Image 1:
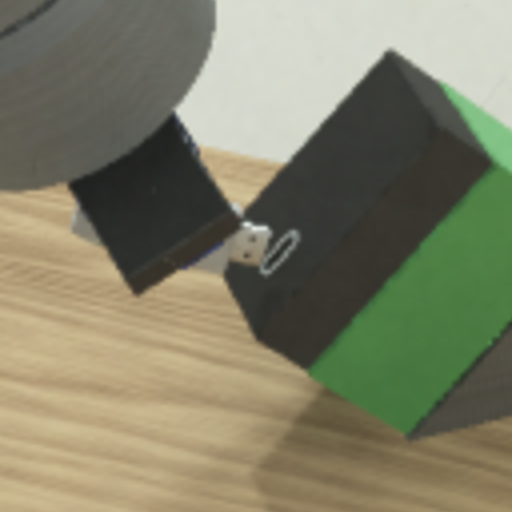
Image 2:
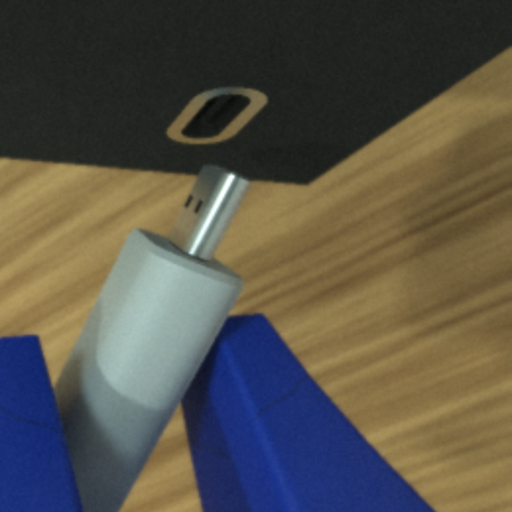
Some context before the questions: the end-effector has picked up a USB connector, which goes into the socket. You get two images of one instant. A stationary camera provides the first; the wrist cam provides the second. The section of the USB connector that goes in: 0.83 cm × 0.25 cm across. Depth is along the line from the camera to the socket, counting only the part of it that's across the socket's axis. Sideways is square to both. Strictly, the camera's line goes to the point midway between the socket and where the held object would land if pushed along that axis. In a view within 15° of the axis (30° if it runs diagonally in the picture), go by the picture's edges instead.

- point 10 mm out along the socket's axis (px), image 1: (243, 230)

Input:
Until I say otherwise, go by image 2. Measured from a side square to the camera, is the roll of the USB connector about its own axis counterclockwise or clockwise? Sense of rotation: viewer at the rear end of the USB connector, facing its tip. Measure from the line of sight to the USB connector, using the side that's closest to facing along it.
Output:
clockwise
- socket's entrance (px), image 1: (279, 252)

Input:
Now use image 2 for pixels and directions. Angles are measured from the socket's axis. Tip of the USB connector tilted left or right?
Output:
Right

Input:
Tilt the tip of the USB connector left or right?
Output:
Left
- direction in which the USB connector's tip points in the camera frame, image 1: [0.93, 0.25, 0.28]
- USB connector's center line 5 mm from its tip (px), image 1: (241, 242)
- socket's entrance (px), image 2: (214, 117)

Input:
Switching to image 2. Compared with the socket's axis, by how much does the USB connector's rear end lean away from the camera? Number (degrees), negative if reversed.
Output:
19
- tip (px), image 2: (228, 170)

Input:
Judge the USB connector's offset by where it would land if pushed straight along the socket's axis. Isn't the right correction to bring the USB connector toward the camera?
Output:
Yes

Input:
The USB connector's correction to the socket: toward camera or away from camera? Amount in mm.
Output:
Toward camera, 1 mm.
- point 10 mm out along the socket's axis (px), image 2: (203, 238)

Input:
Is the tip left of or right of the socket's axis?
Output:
right
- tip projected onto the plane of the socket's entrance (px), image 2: (232, 120)
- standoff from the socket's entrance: 0.004 m
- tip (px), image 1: (265, 248)
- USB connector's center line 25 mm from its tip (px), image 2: (90, 436)
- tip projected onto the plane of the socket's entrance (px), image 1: (280, 258)

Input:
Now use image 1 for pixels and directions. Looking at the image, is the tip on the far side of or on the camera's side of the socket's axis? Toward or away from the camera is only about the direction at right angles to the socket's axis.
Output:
camera's side

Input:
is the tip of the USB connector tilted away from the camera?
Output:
no

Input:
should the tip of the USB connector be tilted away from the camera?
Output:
yes
